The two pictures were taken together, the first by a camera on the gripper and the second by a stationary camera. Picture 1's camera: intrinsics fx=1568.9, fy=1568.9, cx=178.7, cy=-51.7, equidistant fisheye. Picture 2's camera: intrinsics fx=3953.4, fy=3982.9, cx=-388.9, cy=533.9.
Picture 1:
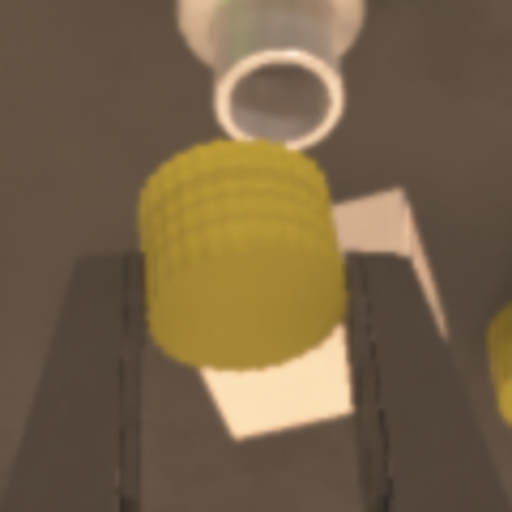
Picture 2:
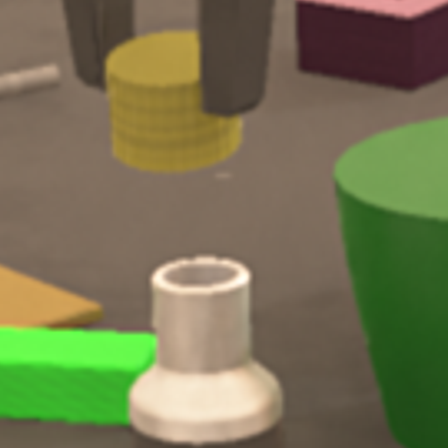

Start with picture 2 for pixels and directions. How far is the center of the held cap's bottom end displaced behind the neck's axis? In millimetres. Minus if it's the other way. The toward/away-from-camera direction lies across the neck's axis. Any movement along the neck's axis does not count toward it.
5.6
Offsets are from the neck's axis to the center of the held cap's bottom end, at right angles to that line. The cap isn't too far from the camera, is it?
Yes, it is.
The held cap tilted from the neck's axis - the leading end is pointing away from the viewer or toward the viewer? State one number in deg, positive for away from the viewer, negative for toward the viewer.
8
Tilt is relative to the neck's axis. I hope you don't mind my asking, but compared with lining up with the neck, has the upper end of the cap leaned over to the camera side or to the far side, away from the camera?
Camera side
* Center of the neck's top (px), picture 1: (279, 103)
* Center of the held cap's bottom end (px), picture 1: (233, 204)
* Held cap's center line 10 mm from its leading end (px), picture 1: (243, 277)
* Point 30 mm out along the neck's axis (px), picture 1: (294, 283)
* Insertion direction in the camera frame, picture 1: [0.00, -0.53, 0.85]
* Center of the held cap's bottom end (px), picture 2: (176, 143)
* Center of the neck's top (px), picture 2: (200, 274)
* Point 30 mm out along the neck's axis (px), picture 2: (193, 92)
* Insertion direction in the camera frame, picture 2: [0.09, 0.92, 0.39]
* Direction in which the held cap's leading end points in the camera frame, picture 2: [0.14, 0.85, 0.51]
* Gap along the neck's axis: 20.0 mm
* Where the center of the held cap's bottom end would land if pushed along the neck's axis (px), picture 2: (181, 263)
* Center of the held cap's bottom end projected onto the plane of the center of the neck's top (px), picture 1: (228, 90)
